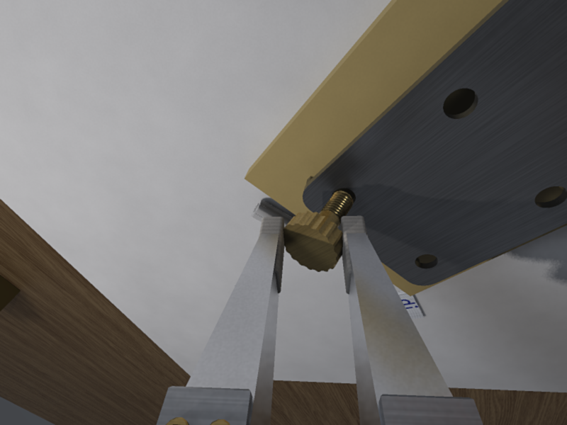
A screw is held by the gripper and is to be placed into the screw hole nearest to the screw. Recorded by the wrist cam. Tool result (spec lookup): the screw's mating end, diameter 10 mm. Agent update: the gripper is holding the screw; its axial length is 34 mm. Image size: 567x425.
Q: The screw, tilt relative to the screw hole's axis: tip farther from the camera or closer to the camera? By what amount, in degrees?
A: 0°

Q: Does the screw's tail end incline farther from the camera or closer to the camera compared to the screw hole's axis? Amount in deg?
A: 0°

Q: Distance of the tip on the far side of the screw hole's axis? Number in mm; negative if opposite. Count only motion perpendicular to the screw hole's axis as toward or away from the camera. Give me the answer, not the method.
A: -1.9

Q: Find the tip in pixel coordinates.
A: x=343, y=199

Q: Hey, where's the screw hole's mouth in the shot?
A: x=343, y=197

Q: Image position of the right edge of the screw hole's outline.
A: x=355, y=198

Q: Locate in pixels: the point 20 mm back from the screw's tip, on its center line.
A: x=323, y=227

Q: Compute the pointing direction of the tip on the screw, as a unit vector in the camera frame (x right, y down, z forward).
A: [0.51, -0.58, 0.63]

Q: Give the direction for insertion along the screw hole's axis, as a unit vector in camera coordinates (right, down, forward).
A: [0.18, -0.64, 0.75]

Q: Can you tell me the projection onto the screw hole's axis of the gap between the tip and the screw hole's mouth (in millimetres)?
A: 4.0

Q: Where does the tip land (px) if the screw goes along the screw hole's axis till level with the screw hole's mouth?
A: x=343, y=194

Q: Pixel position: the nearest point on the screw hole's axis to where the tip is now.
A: x=343, y=203

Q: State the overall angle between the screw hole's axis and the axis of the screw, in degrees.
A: 21
